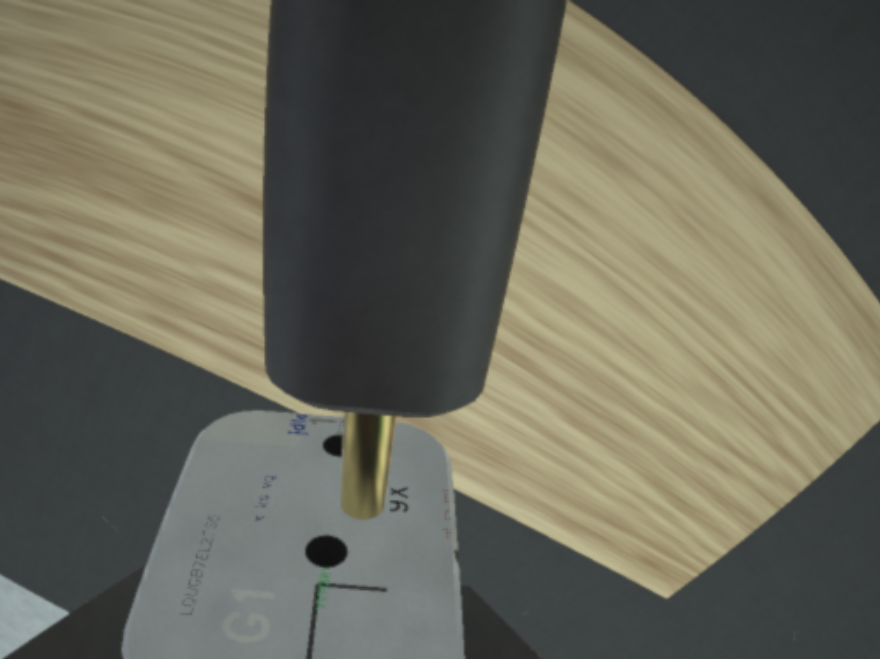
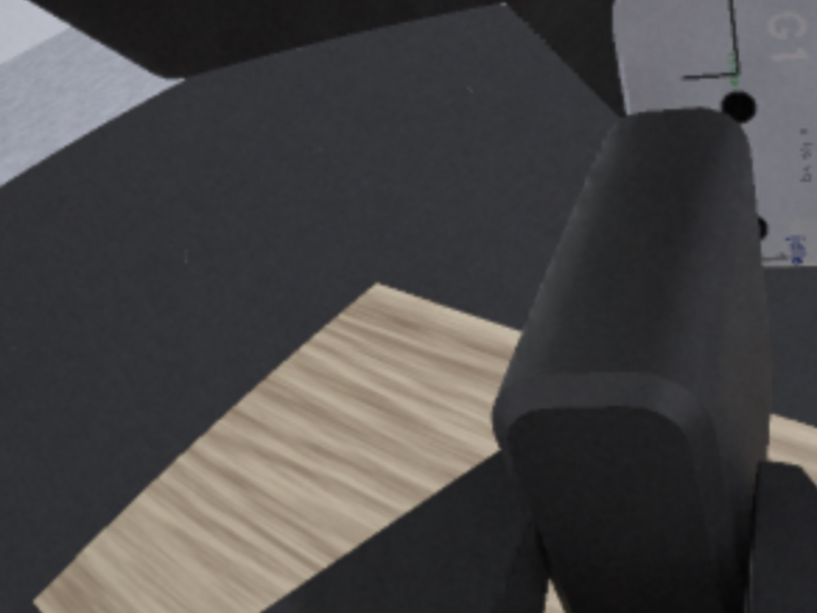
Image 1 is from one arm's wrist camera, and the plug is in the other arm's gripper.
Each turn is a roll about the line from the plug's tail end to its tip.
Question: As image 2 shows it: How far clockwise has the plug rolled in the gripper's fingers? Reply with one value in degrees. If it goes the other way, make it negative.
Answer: -10
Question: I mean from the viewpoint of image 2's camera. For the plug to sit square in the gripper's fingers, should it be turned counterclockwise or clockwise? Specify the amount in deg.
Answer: clockwise, 10°
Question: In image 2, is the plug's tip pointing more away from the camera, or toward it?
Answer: away
